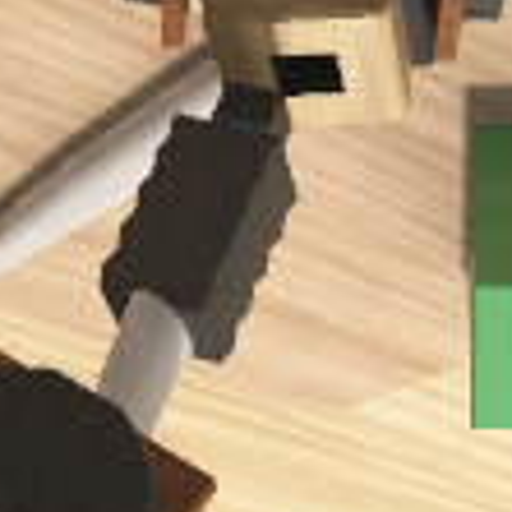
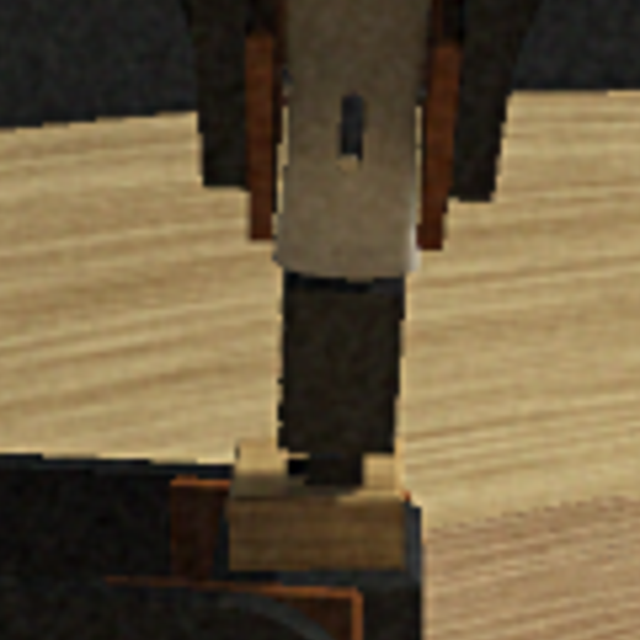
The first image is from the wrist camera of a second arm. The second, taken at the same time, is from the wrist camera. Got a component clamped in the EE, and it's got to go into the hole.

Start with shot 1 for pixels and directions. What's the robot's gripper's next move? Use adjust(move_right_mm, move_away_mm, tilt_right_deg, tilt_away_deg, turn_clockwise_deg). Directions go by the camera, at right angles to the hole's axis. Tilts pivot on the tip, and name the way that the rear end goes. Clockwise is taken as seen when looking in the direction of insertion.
adjust(3.0, -2.0, 18, -7, -1)
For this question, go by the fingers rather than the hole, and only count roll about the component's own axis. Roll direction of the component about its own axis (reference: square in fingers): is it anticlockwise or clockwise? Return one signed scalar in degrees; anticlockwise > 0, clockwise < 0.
0
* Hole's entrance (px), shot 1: [308, 74]
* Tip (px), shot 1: [261, 102]
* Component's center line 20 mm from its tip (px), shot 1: [152, 346]
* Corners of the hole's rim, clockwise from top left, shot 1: [269, 56], [336, 52], [346, 93], [280, 97]
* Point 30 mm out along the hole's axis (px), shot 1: [286, 456]
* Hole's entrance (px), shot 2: [317, 466]
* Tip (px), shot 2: [335, 468]
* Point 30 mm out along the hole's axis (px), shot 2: [310, 69]
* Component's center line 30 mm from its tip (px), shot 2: [352, 117]
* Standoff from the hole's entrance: 1 mm
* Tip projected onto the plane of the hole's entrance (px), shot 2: [335, 483]
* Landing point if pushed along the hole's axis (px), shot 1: [262, 90]
